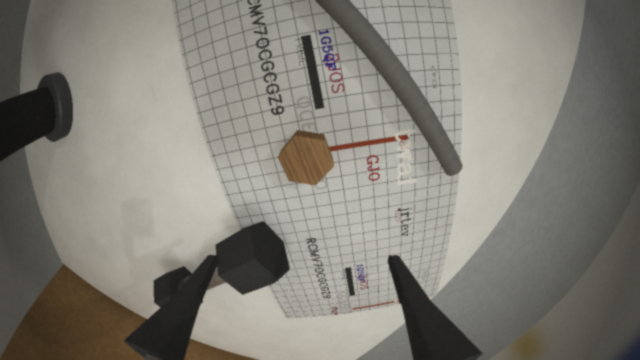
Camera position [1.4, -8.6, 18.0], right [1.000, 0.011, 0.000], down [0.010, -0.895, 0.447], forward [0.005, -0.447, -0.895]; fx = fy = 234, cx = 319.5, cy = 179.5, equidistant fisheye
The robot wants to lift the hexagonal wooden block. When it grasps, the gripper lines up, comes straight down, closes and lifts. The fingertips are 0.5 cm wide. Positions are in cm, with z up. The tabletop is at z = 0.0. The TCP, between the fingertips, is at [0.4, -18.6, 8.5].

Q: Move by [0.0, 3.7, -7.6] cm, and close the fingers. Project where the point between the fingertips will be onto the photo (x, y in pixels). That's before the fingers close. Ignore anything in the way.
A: [305, 154]

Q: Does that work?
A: Yes

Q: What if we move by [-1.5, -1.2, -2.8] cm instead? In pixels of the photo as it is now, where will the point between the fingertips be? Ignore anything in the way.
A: [282, 243]

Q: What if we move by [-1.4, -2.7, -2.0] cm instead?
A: [283, 265]
